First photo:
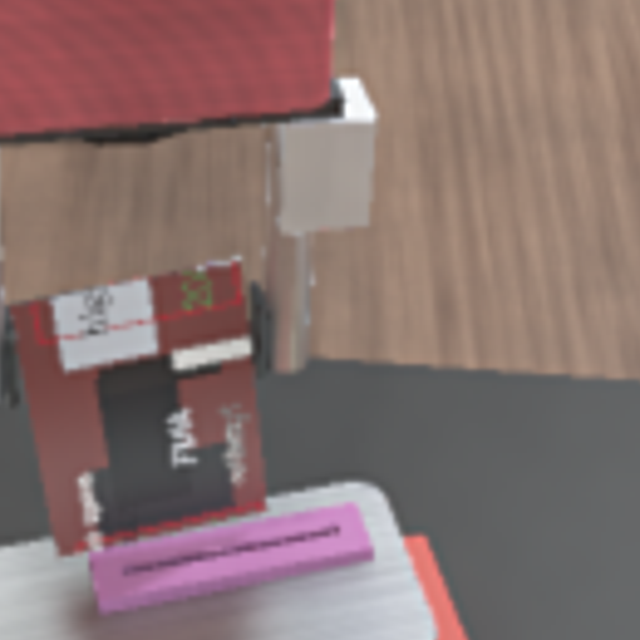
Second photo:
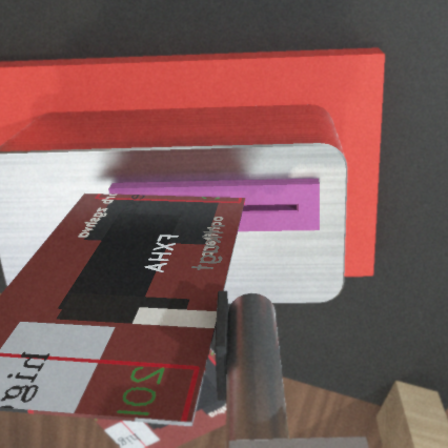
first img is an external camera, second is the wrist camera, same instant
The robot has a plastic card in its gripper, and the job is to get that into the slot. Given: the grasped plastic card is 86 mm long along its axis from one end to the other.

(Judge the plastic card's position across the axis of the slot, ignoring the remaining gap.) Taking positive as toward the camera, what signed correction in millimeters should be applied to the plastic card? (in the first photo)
+4.0 mm

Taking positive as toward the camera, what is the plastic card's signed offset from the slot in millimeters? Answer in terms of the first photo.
-4.0 mm

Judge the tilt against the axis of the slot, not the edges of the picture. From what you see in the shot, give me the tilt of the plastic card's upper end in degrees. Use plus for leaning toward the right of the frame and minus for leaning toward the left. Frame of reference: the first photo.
-3°

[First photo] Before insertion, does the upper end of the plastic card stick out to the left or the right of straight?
left

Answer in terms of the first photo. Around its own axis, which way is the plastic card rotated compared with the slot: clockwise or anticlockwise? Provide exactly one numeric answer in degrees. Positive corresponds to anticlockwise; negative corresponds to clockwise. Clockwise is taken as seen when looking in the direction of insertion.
-1

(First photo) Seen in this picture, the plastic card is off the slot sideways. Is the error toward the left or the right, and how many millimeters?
Toward the left, 16.9 mm

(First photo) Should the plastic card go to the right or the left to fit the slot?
It should go to the right.

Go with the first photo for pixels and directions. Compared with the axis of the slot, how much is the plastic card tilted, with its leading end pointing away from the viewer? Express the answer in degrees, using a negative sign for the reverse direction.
3

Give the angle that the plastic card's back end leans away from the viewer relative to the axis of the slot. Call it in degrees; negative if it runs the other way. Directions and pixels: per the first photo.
-3

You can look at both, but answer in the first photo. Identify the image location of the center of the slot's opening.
(231,549)

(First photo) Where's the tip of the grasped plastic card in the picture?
(163,533)

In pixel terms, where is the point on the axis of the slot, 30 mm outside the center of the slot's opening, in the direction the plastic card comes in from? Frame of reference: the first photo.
(228,462)

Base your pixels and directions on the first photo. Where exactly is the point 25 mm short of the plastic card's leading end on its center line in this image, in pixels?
(153,465)

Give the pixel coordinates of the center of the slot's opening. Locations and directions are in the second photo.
(214,209)

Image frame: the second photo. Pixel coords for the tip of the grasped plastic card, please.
(163,196)

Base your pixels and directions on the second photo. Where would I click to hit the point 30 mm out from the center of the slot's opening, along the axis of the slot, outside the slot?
(204,257)

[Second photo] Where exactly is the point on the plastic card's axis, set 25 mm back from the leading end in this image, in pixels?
(142,237)

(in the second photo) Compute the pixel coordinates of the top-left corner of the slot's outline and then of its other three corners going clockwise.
(133,208), (296,205), (296,211), (134,214)

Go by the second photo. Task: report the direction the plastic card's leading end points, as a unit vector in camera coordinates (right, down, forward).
[0.12, -0.41, 0.90]

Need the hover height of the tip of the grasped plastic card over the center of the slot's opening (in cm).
0.32

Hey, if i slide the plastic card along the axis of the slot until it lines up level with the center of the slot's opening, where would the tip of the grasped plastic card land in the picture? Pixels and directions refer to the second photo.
(165,192)

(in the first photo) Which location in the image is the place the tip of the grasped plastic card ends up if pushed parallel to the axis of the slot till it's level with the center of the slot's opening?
(163,542)

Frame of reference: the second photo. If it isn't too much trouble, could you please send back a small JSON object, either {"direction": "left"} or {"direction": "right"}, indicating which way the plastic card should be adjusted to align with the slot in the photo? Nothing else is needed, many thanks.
{"direction": "right"}

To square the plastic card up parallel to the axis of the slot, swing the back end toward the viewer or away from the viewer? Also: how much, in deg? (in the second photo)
3 deg toward
